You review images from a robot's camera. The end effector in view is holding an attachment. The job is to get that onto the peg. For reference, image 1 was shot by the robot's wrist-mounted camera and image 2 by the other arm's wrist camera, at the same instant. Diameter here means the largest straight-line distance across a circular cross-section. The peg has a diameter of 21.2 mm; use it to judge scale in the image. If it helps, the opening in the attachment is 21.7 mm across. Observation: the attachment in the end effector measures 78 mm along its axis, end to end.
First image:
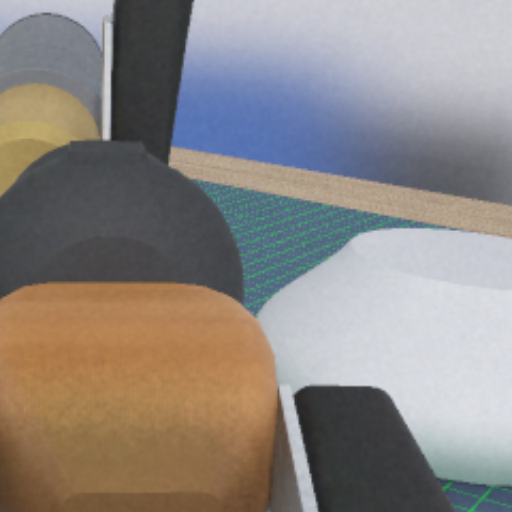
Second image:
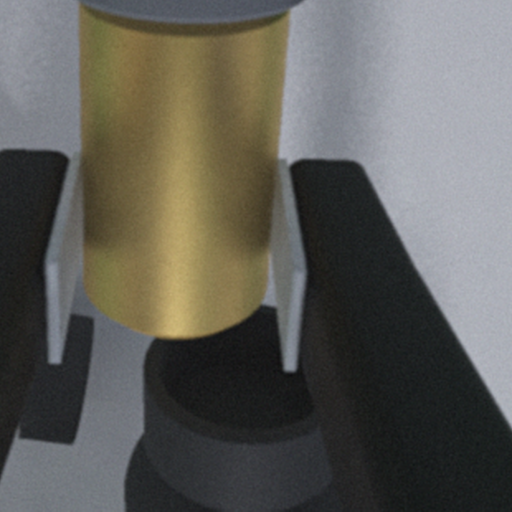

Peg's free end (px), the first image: (28, 201)
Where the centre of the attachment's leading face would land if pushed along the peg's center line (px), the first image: (95, 214)
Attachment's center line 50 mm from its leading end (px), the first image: (118, 389)
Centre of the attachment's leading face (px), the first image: (97, 238)
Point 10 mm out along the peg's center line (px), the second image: (172, 359)
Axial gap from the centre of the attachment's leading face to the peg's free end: 12.1 mm
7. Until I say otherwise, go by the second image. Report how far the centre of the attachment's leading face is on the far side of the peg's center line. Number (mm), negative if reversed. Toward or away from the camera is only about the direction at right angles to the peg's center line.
2.2
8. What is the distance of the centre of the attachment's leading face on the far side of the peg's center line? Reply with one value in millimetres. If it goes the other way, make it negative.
2.2
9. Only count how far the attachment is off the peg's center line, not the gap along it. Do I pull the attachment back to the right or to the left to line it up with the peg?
left
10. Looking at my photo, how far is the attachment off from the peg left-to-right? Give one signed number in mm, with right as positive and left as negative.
+9.1 mm
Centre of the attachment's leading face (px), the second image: (247, 365)
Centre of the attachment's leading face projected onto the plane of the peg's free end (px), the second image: (253, 284)
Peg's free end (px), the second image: (175, 290)
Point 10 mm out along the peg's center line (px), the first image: (25, 219)
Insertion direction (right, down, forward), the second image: [0.03, -0.90, -0.44]
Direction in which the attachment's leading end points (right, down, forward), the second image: [0.01, -0.90, -0.44]
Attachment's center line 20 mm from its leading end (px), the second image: (241, 484)
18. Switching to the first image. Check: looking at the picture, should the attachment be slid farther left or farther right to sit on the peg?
Farther left
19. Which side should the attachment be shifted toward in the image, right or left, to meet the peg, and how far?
Left, 9.1 mm
